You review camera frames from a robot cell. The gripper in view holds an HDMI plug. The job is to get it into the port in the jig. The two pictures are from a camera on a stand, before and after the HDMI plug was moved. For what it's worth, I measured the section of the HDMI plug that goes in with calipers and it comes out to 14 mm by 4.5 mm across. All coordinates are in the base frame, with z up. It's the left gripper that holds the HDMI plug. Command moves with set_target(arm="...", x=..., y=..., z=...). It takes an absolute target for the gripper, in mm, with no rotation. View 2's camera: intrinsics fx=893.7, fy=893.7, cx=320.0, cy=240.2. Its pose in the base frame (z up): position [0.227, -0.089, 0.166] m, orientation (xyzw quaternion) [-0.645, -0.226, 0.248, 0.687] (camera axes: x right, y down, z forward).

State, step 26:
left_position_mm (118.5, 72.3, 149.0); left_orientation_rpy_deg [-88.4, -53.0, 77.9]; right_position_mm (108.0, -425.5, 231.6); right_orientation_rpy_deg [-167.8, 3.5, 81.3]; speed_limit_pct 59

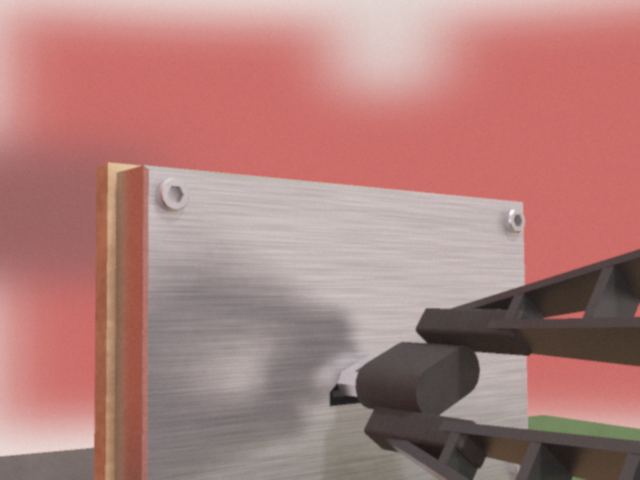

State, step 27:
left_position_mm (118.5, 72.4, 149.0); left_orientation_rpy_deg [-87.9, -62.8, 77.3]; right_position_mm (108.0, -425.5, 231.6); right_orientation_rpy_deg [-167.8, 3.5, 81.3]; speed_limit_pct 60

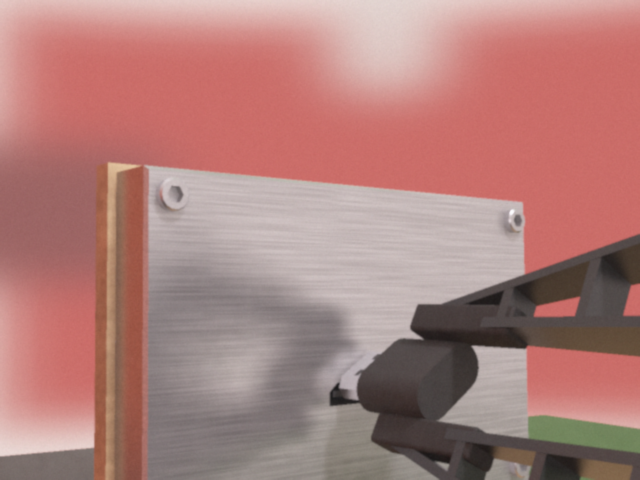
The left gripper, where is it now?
(118.5, 72.4, 149.0)
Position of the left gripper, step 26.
(118.5, 72.3, 149.0)
